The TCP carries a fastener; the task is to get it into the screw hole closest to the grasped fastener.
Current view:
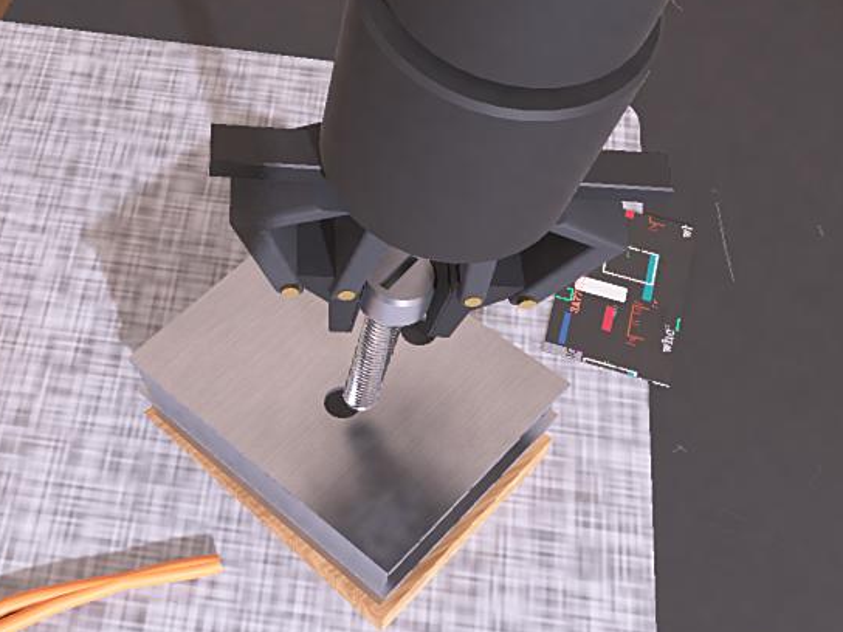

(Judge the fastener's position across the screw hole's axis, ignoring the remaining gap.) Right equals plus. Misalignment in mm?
6 mm
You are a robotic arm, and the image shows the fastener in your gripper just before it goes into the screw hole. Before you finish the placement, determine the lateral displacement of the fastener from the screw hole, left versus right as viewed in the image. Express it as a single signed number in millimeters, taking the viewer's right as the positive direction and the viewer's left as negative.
+6 mm
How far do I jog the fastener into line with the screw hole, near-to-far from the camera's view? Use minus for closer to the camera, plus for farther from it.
+5 mm
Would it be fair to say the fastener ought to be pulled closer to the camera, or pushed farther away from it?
pushed
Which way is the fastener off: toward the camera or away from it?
Toward the camera, 5 mm.
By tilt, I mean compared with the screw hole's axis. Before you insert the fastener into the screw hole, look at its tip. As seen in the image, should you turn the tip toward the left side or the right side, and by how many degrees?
The right side, 8 degrees
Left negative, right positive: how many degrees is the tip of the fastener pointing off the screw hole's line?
-8°
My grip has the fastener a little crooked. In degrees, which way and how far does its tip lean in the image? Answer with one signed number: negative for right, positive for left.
8°
